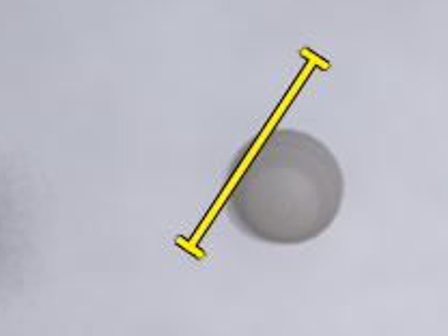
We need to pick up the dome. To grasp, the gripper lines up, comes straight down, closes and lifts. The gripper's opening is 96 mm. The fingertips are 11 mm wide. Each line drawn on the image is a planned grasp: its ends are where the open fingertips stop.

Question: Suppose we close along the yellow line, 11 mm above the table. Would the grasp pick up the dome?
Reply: No
